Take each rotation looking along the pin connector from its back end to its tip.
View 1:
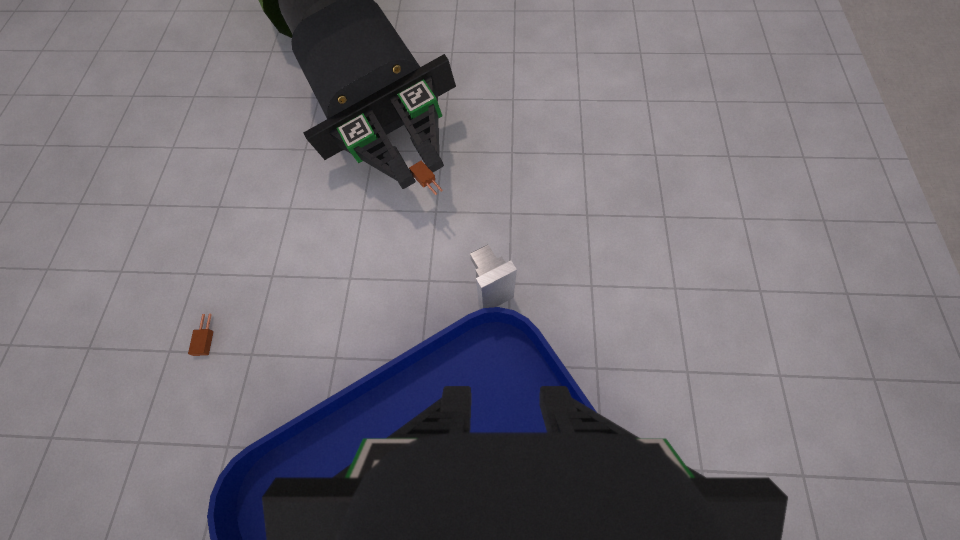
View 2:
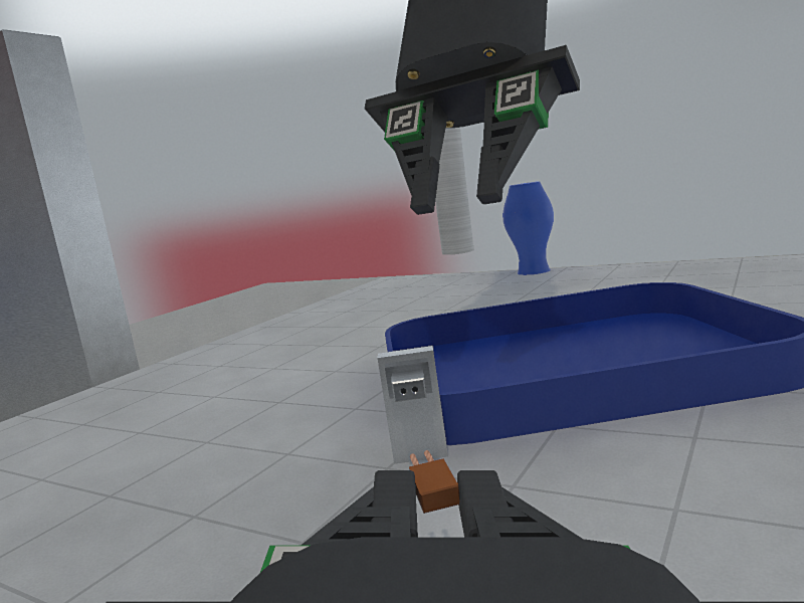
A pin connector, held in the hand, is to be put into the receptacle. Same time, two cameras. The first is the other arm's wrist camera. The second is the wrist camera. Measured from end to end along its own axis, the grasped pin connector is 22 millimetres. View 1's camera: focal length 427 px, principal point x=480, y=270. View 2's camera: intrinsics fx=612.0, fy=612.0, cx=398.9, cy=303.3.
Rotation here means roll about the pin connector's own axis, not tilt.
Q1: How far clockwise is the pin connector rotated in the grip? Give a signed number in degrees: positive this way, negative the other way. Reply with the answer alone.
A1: -10
